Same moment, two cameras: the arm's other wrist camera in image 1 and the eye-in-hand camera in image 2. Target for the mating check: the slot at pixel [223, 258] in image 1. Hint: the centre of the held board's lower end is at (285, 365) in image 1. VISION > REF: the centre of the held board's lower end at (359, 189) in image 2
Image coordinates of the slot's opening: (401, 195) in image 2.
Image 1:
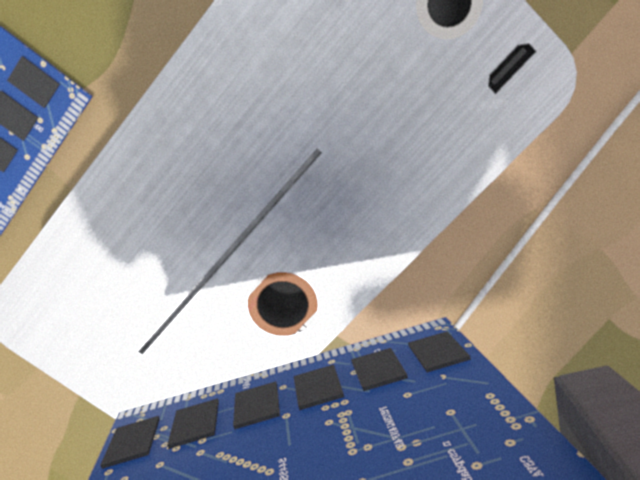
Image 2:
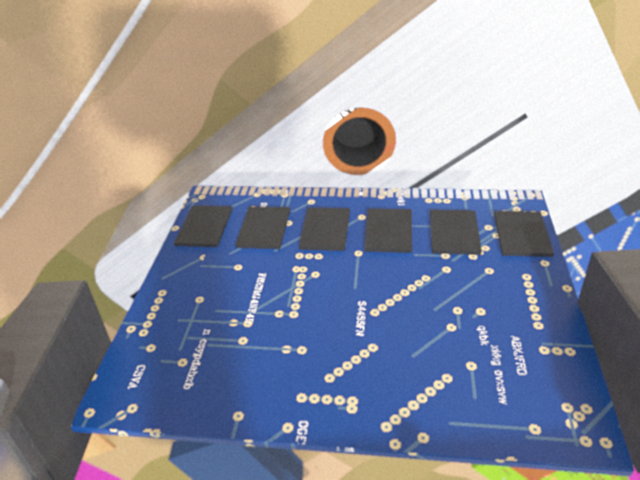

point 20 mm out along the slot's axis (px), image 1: (211, 286)
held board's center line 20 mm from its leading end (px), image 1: (291, 406)
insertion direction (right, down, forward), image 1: [-0.01, -0.34, 0.94]
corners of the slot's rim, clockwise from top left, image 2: (298, 258), (520, 115), (523, 120), (301, 261)
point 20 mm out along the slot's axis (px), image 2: (410, 230)
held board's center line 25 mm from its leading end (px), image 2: (352, 257)
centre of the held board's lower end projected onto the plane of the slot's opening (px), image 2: (352, 135)
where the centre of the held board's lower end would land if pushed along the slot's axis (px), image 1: (291, 309)
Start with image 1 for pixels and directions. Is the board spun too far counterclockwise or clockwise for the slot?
Clockwise
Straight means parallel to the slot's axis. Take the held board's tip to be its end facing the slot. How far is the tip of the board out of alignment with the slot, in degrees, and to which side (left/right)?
5 degrees, left
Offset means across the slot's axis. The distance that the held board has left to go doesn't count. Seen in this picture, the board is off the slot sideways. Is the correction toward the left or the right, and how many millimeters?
Toward the left, 23.3 mm
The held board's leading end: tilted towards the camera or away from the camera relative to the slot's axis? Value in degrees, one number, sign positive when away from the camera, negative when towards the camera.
8
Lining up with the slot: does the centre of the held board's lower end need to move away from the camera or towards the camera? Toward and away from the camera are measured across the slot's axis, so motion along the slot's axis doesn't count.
towards
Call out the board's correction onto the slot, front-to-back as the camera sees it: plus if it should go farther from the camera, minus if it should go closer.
-11.3 mm
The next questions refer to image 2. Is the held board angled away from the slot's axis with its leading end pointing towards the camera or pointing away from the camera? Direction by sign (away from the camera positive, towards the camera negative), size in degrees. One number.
-3
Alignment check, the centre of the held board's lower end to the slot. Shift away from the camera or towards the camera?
away
